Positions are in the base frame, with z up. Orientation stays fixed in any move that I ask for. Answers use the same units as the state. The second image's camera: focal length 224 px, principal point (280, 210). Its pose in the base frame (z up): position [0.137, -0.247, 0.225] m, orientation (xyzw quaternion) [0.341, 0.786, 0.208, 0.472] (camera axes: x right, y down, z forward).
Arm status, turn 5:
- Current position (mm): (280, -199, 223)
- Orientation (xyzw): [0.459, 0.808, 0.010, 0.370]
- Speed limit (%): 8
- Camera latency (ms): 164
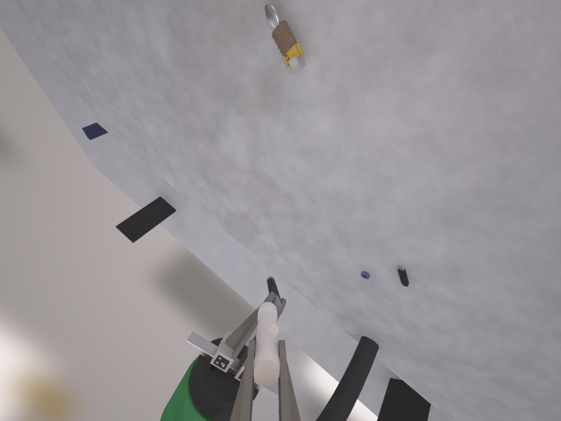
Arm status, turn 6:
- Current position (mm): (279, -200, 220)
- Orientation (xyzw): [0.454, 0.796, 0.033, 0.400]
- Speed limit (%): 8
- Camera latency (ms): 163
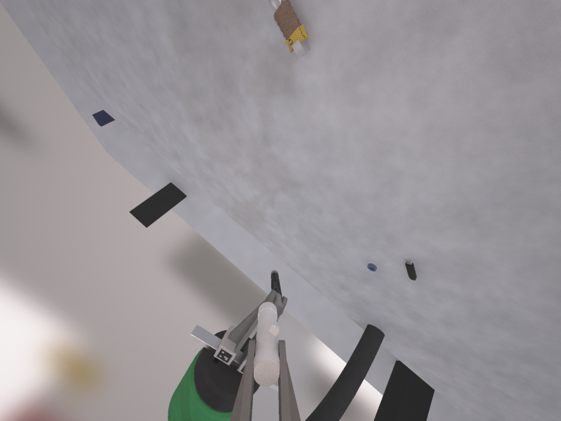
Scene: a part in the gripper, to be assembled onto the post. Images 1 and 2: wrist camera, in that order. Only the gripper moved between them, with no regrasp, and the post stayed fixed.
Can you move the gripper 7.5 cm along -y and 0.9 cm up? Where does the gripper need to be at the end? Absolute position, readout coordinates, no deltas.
(279, -275, 229)

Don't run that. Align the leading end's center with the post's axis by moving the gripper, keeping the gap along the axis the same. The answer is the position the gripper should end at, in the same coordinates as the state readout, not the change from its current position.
(277, -194, 215)
